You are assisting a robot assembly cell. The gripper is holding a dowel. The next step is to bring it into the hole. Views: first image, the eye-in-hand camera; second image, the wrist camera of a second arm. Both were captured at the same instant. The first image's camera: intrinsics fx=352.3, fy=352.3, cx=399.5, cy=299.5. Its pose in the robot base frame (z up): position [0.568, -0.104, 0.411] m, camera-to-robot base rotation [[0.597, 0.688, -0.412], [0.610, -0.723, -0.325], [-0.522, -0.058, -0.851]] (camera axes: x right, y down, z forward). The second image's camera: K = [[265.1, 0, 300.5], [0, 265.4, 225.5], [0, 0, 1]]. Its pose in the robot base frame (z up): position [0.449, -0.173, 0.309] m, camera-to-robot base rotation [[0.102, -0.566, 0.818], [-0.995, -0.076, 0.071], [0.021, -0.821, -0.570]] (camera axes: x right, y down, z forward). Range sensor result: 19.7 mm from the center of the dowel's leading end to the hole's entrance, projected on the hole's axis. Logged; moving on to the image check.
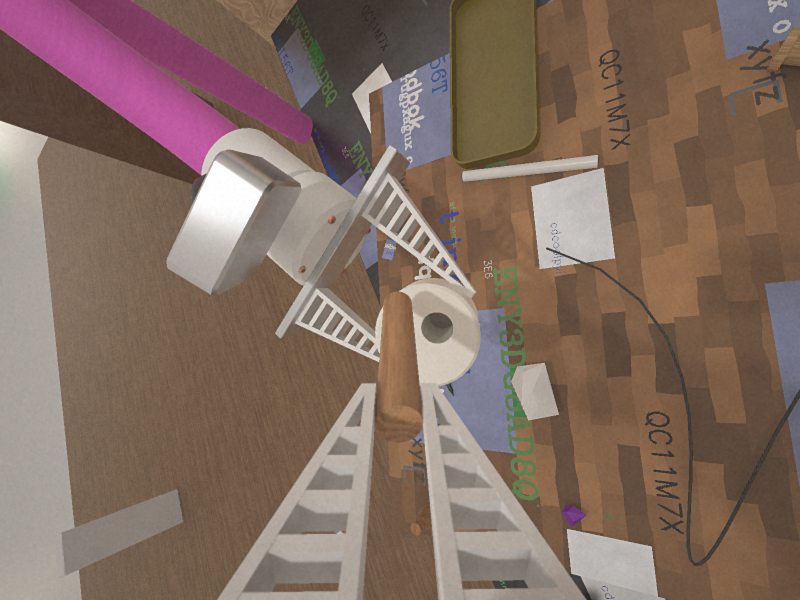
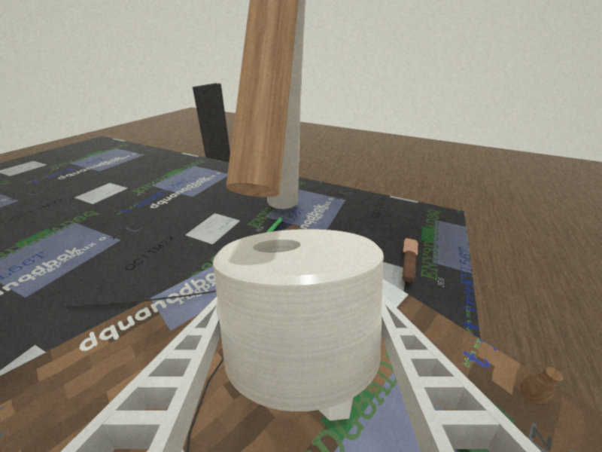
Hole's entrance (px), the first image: (437, 328)
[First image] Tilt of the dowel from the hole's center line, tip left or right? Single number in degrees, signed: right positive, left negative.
-11
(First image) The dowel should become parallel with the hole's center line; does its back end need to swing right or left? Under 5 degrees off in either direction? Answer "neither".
Left
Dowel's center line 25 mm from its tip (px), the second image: (264, 93)
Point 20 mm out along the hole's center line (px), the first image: (432, 338)
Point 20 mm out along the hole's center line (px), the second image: (273, 184)
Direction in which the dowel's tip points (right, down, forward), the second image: [-0.09, 0.99, -0.12]
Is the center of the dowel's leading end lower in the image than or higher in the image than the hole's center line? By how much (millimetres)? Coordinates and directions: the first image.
14 mm higher
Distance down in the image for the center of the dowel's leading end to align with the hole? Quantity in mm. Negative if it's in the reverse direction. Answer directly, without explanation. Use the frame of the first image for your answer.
+14
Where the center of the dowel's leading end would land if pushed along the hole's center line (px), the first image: (405, 298)
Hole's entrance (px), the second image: (277, 245)
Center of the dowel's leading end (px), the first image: (397, 304)
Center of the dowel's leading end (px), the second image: (253, 190)
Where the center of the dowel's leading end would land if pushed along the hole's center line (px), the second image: (259, 268)
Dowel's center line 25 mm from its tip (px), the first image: (398, 333)
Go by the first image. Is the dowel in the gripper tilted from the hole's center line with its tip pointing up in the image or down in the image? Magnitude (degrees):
17 degrees up
